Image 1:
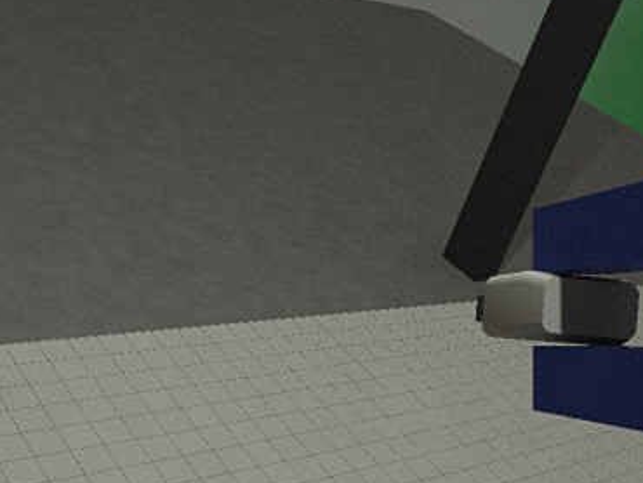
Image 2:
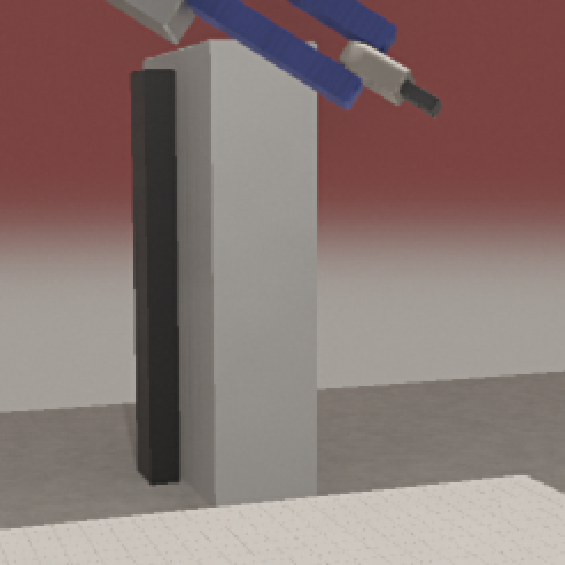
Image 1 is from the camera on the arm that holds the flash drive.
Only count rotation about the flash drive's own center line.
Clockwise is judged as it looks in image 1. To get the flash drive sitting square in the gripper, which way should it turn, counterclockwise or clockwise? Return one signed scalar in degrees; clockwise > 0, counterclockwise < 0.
-5

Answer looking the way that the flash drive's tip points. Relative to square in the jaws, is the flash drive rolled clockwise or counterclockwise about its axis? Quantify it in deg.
clockwise, 5°

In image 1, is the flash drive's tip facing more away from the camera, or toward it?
away
